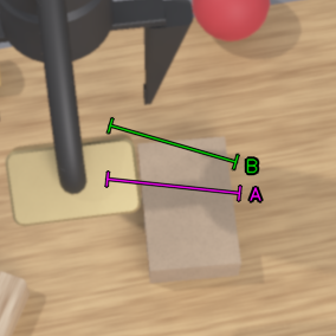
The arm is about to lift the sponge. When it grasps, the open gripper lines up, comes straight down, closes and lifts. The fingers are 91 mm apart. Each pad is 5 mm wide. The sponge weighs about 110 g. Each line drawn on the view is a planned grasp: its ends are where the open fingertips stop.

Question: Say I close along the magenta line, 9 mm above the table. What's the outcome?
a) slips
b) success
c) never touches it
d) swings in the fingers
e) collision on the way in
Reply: b
